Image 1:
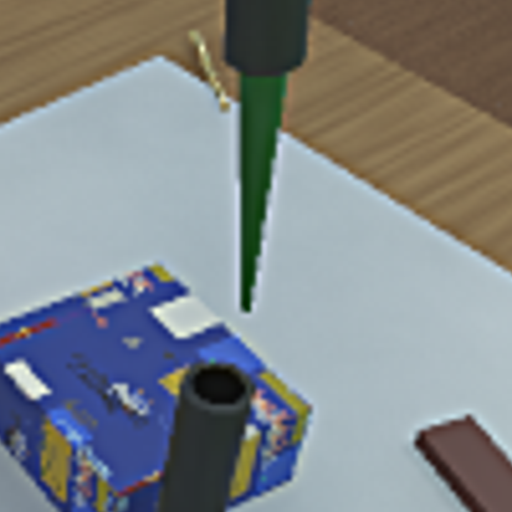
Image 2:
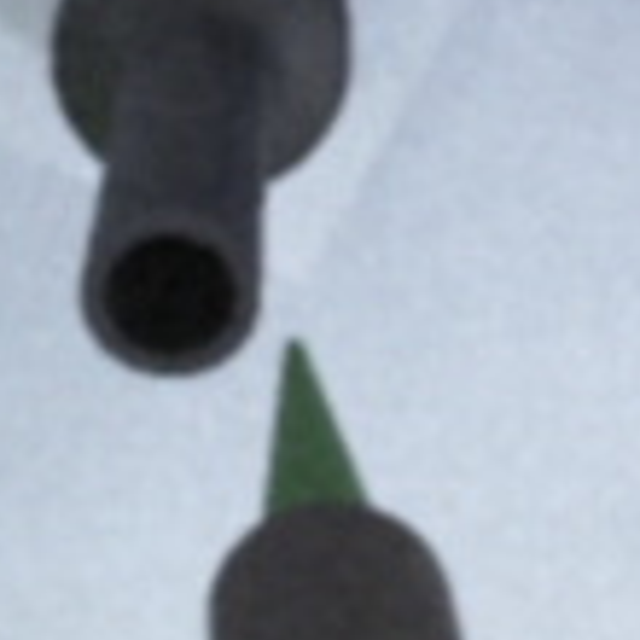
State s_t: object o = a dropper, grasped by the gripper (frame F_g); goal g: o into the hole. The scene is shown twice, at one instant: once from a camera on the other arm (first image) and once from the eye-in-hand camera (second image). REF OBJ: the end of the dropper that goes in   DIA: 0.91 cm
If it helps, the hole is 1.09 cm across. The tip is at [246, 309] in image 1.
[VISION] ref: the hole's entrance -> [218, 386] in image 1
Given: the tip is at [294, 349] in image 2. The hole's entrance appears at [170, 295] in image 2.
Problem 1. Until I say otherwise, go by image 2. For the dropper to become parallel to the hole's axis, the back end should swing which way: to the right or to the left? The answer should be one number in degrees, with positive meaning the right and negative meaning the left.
-2

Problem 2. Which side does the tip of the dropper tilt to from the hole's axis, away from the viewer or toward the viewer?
Away

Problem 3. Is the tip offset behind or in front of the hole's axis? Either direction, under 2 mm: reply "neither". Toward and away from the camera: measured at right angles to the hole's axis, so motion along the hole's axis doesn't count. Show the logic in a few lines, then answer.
Image 2: tip at [294, 349], hole at [170, 295]
Image 1: tip at [246, 309], hole at [218, 386]
Let g be the gap along the axis, d the offset away from image 2's camera, and s the offset to the right in image 2
s ≈ 10.0 mm
In image 2 it looks 3.0 mm out along the axis: 0.4 g + 0.91 d - 0.06 s = 3.0
In image 1 it looks 15.6 mm out along the axis: 0.73 g - 0.25 d + 0.63 s = 15.6
Solving: g = 12.3 mm, d = -1.4 mm
=> neither
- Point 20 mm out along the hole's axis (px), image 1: [235, 309]
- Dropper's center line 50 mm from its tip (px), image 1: [263, 68]
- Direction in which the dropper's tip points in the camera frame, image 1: [0.04, 0.75, 0.66]
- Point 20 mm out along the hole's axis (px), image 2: [157, 405]
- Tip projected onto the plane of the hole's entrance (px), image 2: [295, 285]
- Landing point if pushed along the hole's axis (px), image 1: [235, 355]

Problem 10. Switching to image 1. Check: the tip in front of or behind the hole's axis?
Behind

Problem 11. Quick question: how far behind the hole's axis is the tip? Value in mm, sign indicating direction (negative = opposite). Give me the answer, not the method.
9.9

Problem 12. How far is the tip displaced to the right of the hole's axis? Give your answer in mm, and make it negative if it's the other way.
2.1
